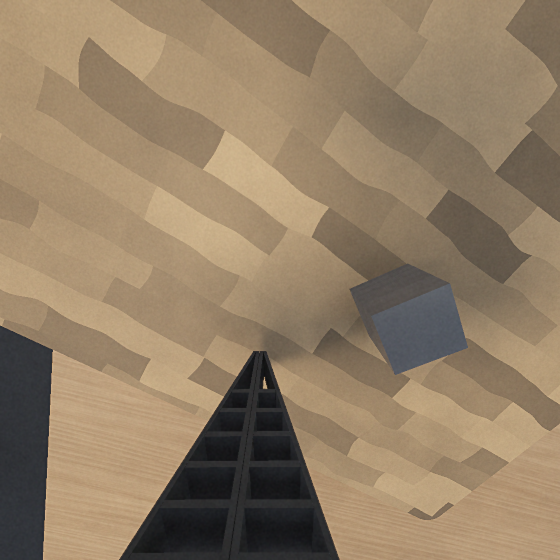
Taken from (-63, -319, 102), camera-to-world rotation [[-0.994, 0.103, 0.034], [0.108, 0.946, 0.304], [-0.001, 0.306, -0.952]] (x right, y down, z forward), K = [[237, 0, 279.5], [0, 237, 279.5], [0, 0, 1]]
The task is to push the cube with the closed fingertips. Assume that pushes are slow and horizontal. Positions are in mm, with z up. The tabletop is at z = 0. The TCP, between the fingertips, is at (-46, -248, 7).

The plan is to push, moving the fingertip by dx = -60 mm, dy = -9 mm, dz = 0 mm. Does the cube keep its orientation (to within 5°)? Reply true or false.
false

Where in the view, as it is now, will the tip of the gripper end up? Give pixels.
(387, 335)

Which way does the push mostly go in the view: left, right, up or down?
right

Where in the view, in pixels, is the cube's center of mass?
(401, 315)

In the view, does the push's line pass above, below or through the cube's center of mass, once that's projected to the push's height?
Below it
